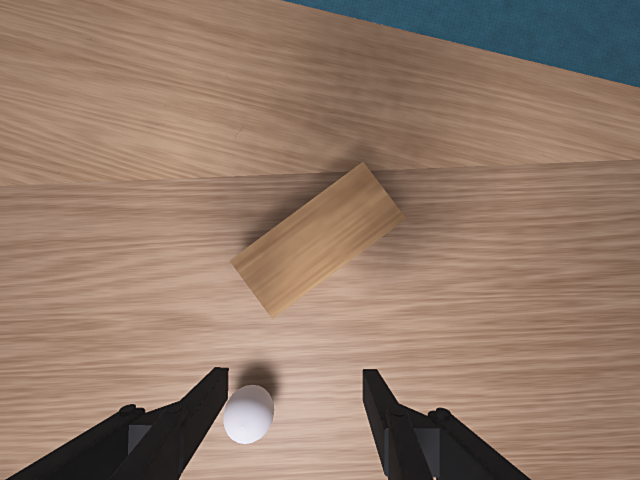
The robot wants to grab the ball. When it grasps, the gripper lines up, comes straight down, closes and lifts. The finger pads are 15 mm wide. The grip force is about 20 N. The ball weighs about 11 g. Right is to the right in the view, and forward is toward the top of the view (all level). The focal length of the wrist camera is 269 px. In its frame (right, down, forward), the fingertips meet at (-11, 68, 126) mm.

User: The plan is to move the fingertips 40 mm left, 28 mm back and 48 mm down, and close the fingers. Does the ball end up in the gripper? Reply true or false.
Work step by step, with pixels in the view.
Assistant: Open fingertips: (190, 390) and (288, 392)
Their height above the table: 22 mm
Way in: clear.
The fingers overlap it by 8 mm from their tips.
They meet a corner or a slope.
That's too steep for friction to hold.
Answer: false
